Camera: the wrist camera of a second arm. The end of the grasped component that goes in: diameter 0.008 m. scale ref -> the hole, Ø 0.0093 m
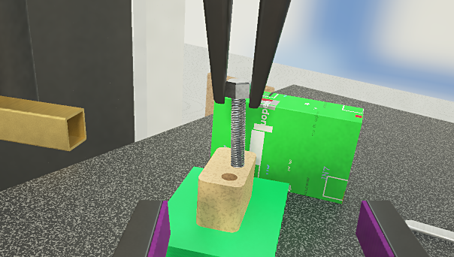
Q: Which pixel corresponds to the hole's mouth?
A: (229, 176)
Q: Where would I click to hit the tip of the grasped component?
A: (237, 165)
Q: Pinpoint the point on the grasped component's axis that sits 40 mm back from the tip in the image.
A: (238, 93)
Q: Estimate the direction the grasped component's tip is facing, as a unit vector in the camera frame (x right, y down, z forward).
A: [-0.01, 0.91, 0.42]
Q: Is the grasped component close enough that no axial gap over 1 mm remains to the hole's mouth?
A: No
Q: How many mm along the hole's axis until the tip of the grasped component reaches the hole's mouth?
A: 8.3 mm
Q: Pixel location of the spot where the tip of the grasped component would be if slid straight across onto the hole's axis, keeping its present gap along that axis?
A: (230, 163)
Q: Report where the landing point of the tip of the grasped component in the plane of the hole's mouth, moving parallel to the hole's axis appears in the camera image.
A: (236, 178)
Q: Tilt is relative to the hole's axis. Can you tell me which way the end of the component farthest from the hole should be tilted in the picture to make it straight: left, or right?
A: Right
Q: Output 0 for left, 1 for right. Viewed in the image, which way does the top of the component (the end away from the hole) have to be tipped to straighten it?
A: 1
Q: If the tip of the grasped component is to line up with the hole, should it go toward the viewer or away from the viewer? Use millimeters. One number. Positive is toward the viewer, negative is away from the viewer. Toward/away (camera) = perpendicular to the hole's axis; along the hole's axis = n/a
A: -1.3
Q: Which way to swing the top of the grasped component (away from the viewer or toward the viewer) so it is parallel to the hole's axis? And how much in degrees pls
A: Toward, 2°
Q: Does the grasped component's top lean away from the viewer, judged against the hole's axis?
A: Yes
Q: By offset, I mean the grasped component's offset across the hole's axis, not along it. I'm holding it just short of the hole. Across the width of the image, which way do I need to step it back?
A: To the left.
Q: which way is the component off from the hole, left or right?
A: right
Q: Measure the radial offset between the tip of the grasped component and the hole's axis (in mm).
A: 4.2 mm
